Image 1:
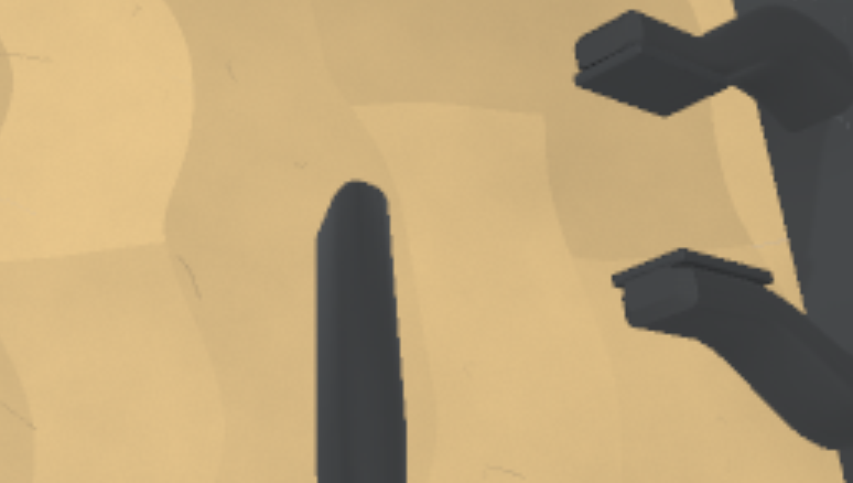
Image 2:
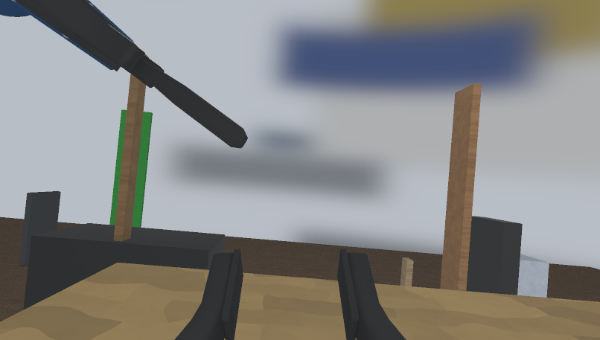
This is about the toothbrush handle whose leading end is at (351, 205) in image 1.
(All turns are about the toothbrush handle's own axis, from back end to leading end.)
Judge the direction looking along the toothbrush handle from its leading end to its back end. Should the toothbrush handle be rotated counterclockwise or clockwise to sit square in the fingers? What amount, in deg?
20 degrees clockwise
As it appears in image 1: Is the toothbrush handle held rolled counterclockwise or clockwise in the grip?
clockwise
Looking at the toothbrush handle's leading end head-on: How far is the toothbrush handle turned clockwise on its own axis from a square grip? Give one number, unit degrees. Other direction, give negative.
-20
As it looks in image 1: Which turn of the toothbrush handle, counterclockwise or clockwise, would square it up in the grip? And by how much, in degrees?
20 degrees counterclockwise
